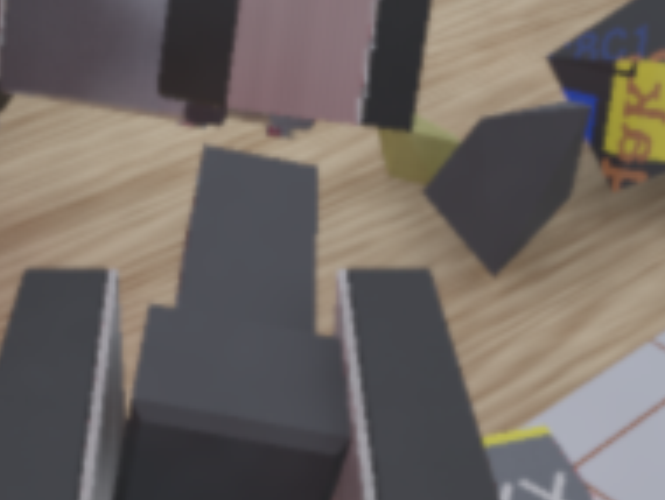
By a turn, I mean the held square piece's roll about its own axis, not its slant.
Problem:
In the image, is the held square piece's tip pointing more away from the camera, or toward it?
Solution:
away
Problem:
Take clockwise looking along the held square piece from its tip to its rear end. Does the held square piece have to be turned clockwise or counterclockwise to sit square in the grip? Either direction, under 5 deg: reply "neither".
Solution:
clockwise
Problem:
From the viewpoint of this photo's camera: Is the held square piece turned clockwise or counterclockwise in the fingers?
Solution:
clockwise
